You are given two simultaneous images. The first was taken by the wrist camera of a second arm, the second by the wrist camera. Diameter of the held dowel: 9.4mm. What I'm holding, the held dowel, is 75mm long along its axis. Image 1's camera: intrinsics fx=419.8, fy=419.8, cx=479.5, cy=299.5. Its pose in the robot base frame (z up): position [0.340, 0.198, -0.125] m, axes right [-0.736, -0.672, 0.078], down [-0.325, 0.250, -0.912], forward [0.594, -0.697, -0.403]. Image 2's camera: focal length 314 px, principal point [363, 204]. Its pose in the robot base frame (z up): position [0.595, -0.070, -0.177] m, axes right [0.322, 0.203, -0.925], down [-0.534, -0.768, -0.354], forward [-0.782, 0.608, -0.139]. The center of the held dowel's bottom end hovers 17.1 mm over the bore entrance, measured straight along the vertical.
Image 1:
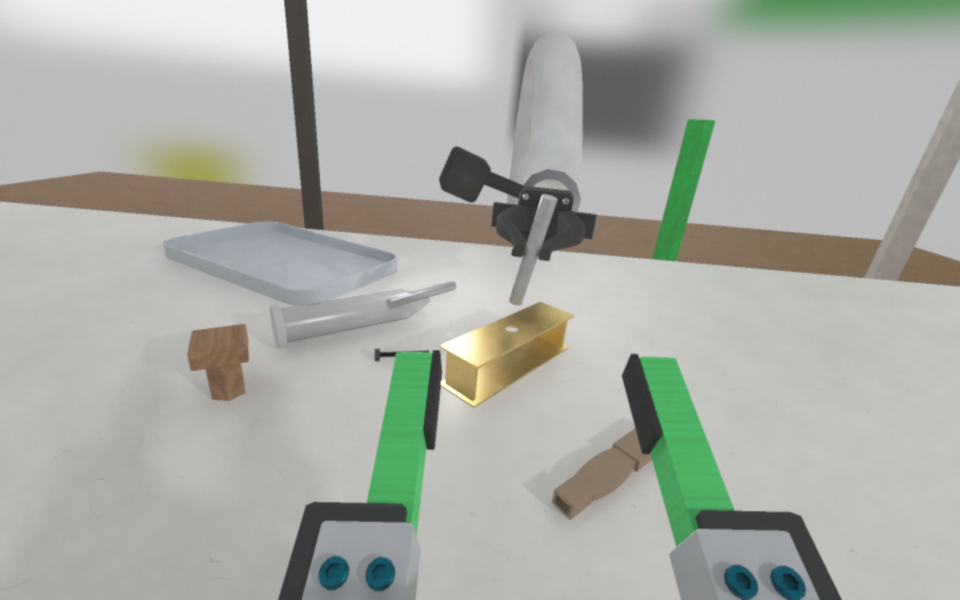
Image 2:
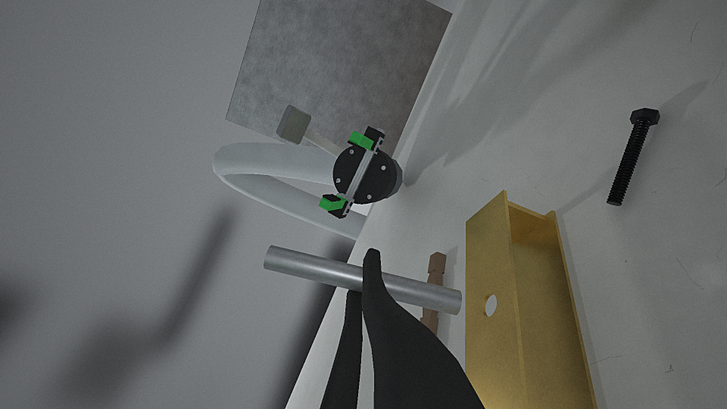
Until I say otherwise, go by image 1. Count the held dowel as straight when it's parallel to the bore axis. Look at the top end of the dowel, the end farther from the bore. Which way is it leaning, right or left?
Right
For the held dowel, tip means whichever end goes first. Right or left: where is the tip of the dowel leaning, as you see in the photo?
left
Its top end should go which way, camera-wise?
Away from the camera.
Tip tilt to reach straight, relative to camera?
6.2° toward the camera.
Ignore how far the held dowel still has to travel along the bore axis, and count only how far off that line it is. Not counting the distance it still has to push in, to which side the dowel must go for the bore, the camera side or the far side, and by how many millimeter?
To the camera side, 6.9 mm.
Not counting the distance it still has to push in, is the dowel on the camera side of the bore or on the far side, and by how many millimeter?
On the far side, 6.9 mm.
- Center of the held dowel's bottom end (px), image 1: [515, 301]
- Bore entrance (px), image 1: [511, 328]
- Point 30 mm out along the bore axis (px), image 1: [516, 288]
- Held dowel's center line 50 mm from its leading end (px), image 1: [537, 235]
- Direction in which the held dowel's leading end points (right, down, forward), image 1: [-0.23, 0.83, 0.51]
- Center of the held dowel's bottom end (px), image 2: [457, 302]
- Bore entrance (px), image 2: [489, 304]
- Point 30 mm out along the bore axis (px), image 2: [423, 281]
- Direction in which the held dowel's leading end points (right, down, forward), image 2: [0.97, 0.23, -0.01]
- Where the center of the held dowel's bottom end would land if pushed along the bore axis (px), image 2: [495, 316]
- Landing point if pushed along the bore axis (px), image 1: [512, 323]
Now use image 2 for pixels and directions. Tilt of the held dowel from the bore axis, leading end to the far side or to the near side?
Near side
